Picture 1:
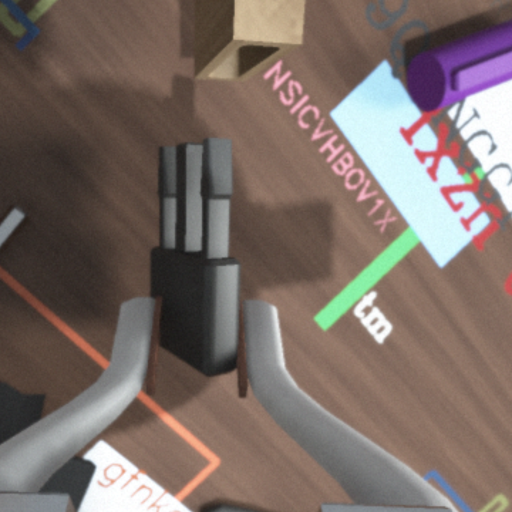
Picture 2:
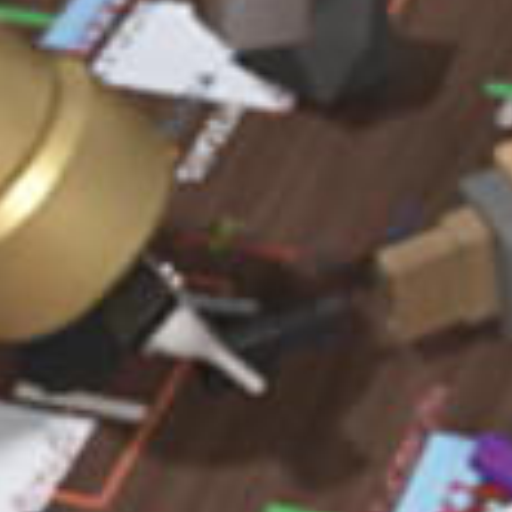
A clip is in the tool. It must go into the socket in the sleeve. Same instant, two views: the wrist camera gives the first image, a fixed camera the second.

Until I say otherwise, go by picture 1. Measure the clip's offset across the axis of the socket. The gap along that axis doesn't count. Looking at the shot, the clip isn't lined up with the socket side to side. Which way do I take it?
Right
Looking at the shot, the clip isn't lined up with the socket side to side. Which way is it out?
Left
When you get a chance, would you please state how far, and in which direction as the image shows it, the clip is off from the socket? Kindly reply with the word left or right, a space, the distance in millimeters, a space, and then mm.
left 8.5 mm
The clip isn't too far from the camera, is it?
Yes, it is.
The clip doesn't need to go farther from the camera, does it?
No, it doesn't.
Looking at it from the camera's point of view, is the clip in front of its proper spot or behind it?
behind
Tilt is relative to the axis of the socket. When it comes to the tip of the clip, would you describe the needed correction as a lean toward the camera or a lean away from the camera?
Toward
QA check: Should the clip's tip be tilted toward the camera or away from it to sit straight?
The tip should be tilted 2° toward the camera.
